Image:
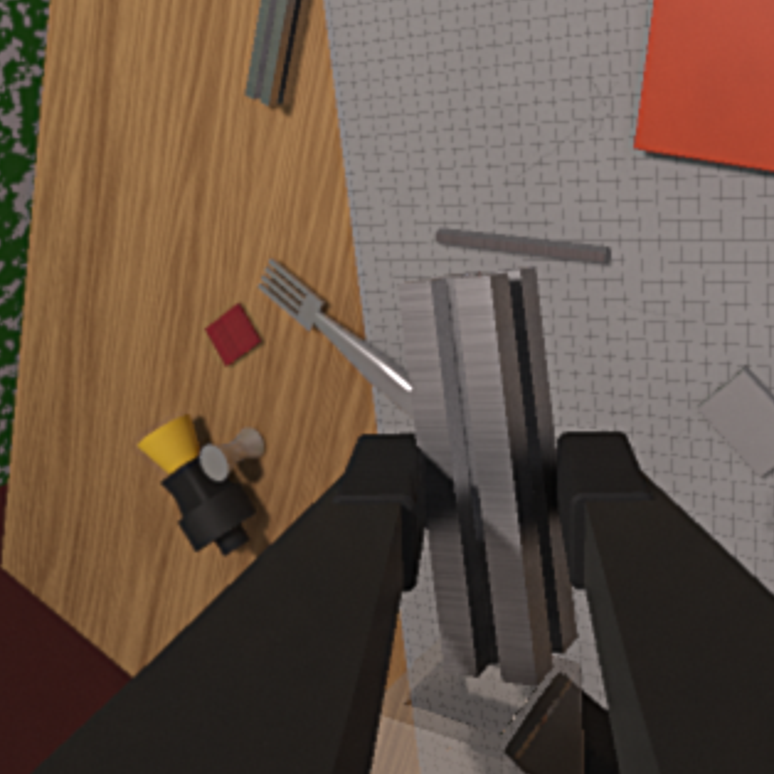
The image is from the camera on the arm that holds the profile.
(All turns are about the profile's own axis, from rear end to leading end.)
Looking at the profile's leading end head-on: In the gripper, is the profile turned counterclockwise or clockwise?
counterclockwise

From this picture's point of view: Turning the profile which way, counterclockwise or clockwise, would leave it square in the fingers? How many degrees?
28° counterclockwise

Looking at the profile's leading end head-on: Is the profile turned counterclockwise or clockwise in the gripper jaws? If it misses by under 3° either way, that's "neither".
counterclockwise
